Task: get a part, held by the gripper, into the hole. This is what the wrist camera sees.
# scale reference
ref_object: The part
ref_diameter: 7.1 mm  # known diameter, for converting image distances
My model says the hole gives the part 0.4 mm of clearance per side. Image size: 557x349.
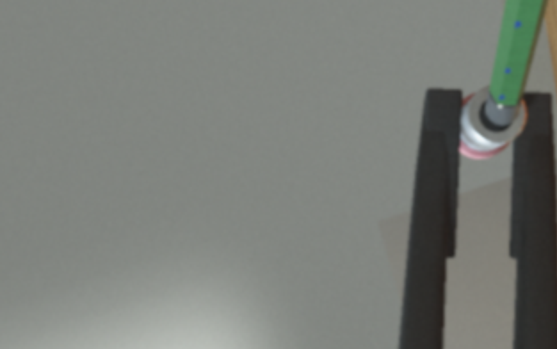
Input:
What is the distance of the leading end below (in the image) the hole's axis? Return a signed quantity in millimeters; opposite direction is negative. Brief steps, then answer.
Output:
Leading end at (502, 110), hole at (496, 114)
Gap along the axis ≈ 12.4 mm
Pushed straight in, it lands at (497, 114)
Its miss has a component of 0.0 px toward the bottom of the picture
Scale that way ≈ 4.61 px/mm
Offset = 0.0 / 4.61 = 0.0 mm
Answer: 0.0
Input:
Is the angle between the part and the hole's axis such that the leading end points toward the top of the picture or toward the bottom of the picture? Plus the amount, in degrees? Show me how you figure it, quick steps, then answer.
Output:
Leading end at (502, 110)
50 mm back along its center line: (522, 19)
If it were straight, that would be at (530, 89)
The difference has a component of 70.7 px toward the top of the picture
At about 5.81 px/mm, that's 70.7 / 5.81 = 12.2 mm
Its tail end leans asin(12.2 / 50) = 14° that way, so its leading end points toward the bottom of the picture
Answer: down, 14°
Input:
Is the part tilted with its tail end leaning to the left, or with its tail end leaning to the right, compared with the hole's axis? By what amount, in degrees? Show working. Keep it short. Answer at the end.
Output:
Leading end at (502, 110)
50 mm back along its center line: (522, 19)
If it were straight, that would be at (530, 89)
The difference has a component of 7.2 px to the left
At about 5.8 px/mm, that's 7.2 / 5.8 = 1.2 mm
Its tail end leans asin(1.2 / 50) = 1° that way, so its leading end points to the right
Answer: left, 1°
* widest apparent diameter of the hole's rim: 37 px
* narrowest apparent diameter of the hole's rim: 36 px
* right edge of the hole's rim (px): (515, 114)
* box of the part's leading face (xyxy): [490, 98, 514, 121]
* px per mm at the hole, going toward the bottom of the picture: 4.6
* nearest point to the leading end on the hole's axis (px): (502, 110)
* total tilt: 14°
